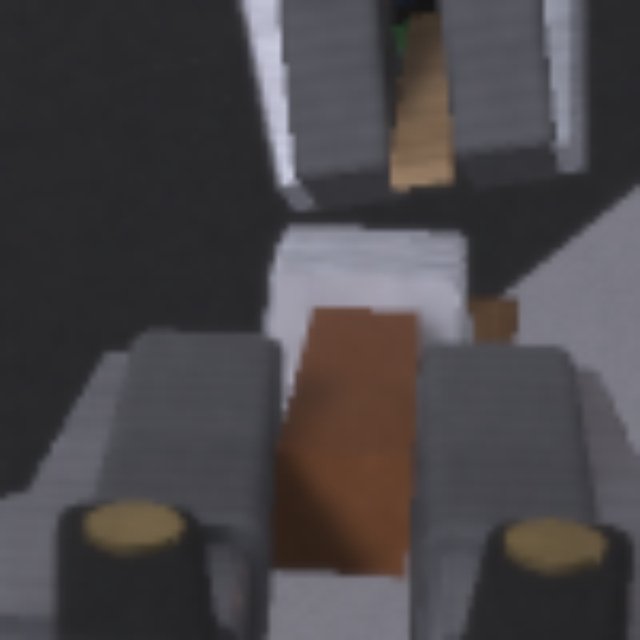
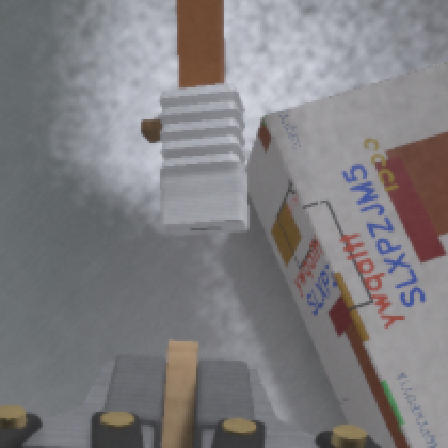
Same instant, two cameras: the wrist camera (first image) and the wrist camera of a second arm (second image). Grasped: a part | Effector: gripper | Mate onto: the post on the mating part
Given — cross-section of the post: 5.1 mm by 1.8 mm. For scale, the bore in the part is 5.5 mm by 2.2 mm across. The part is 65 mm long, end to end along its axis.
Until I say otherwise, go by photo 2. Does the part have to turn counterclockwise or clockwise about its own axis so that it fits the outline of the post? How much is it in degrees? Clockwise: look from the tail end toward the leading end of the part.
counterclockwise, 12.1°

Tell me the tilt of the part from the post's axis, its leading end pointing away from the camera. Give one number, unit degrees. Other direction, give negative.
17.7

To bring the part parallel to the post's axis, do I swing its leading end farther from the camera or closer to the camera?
closer

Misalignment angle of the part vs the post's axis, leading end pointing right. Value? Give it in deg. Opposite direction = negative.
4.8

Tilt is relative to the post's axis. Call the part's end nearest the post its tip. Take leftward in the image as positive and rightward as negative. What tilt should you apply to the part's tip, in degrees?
4.8°
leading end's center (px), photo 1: (371, 297)
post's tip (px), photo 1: (421, 175)
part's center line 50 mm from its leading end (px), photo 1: (350, 448)
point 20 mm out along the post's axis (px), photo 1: (409, 289)
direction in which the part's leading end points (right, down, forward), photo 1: [0.09, -0.30, 0.95]
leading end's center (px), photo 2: (205, 228)
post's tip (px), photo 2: (183, 343)
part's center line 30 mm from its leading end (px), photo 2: (201, 54)
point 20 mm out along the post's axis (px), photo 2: (189, 236)
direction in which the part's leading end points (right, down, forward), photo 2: [0.03, 1.00, 0.06]
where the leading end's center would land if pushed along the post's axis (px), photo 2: (199, 343)
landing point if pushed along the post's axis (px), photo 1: (387, 176)
